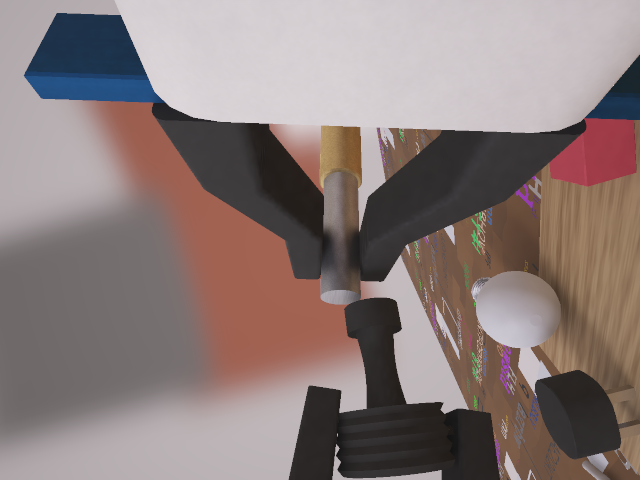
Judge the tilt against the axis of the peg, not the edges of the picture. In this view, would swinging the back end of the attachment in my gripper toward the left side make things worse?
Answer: No
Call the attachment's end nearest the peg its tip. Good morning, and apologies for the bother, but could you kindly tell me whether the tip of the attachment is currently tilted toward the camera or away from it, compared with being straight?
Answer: Toward
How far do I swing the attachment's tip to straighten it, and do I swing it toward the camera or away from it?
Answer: 3°, away from the camera
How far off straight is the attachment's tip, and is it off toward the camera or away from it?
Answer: 3°, toward the camera
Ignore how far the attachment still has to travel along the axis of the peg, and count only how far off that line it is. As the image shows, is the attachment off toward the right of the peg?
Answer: Yes
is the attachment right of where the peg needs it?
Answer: yes
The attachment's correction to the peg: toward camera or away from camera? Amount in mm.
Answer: Toward camera, 2.3 mm.
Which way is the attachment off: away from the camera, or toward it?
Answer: away
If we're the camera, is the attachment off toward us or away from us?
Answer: away from us
